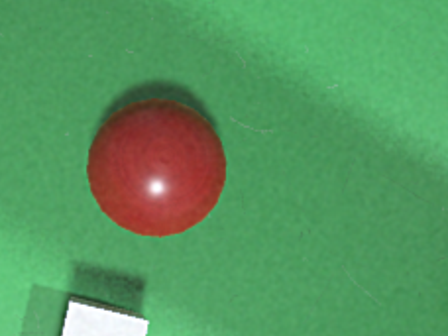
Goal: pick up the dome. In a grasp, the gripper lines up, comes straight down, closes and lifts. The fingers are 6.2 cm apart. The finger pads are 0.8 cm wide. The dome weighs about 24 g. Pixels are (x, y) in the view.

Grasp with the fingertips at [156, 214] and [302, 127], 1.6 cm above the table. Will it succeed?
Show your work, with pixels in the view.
Way in: a finger hits the dome at [152, 205].
Answer: No
